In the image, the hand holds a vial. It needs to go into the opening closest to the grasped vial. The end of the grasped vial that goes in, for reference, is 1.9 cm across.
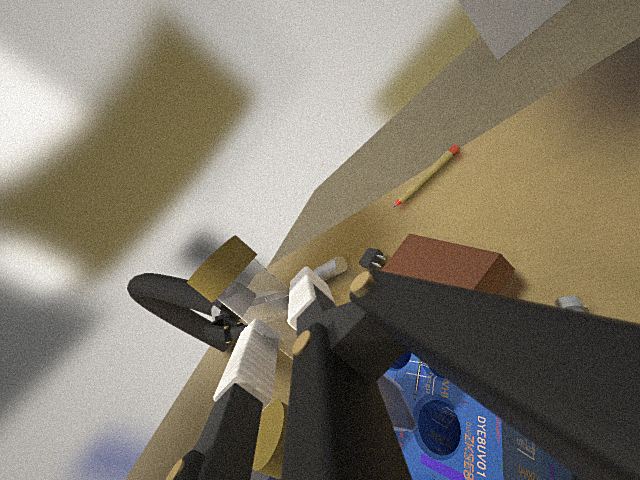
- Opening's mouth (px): [435, 424]
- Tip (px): [411, 425]
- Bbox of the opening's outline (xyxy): [415, 398, 458, 454]
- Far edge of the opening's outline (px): [416, 413]
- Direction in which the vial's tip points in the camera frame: [0.71, 0.68, 0.17]
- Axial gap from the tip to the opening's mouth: 11 mm
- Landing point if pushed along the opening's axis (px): [427, 433]
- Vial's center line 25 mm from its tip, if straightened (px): [372, 403]
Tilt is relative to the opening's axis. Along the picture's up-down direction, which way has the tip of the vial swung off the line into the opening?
Downward
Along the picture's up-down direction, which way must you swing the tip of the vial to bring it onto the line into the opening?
Upward
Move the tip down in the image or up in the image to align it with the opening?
Up
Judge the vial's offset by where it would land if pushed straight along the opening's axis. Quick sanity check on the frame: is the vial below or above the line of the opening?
Below
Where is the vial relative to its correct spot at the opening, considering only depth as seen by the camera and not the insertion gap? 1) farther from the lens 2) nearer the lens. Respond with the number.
1
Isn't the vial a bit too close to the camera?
No
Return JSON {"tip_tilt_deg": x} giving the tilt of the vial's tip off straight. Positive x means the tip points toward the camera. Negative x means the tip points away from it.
{"tip_tilt_deg": 3}
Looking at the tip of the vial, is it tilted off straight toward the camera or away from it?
Toward
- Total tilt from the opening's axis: 9°
